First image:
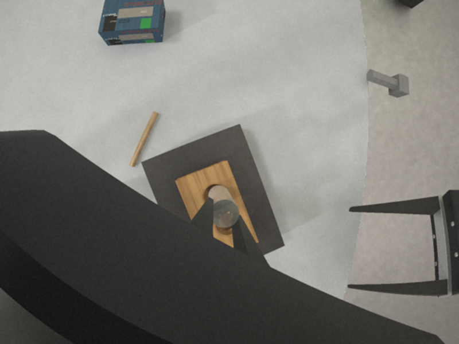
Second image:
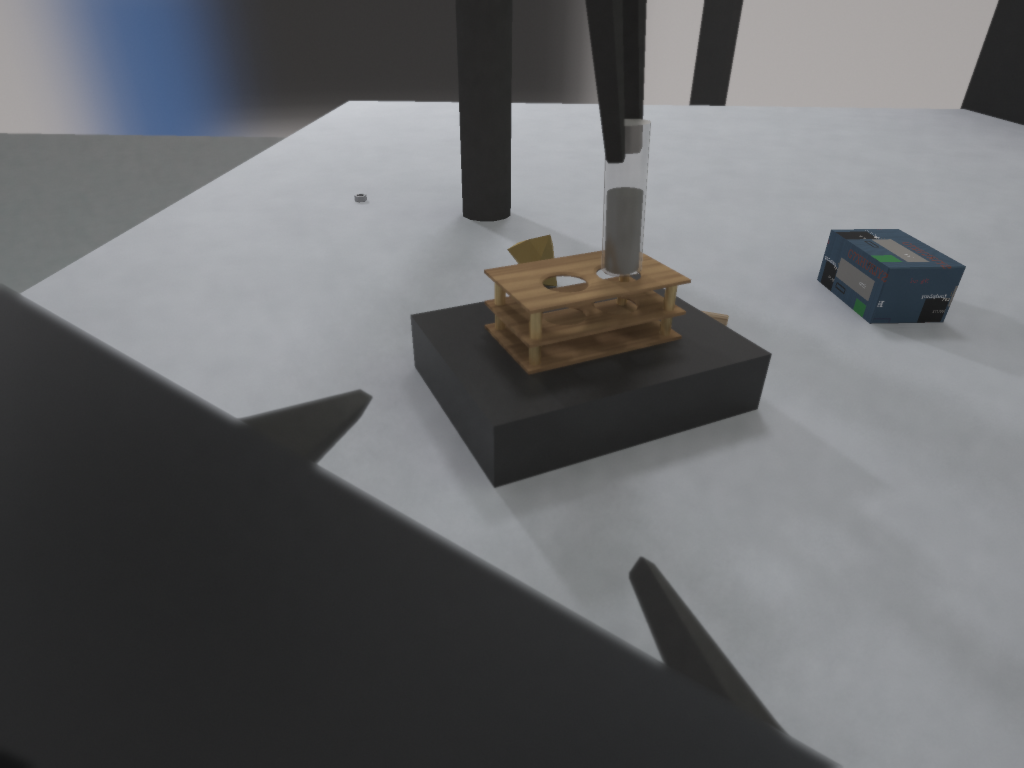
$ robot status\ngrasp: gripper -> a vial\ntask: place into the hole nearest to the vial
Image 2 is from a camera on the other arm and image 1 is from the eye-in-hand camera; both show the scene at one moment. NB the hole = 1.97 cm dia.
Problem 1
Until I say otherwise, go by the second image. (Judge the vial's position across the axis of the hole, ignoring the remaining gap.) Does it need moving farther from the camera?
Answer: Yes.
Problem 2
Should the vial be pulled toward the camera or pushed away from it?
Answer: pushed
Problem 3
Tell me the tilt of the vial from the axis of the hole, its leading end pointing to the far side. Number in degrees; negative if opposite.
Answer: -1
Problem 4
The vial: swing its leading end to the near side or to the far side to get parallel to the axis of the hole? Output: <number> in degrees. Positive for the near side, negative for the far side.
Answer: -1
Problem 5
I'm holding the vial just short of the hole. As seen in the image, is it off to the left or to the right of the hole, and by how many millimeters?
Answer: To the right, 1.0 mm
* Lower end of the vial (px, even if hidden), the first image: (218, 195)
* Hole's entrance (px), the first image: (215, 195)
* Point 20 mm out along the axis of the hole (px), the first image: (217, 199)
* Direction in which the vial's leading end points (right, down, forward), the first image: [-0.08, -0.08, 0.99]
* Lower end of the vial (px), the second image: (621, 270)
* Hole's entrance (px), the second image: (618, 272)
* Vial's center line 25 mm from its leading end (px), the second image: (624, 213)
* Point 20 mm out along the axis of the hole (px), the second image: (623, 227)
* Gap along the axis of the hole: 1.7 mm
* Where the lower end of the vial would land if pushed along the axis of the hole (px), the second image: (620, 274)
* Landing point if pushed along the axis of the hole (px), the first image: (218, 195)
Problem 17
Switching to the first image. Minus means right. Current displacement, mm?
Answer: -2.6 mm
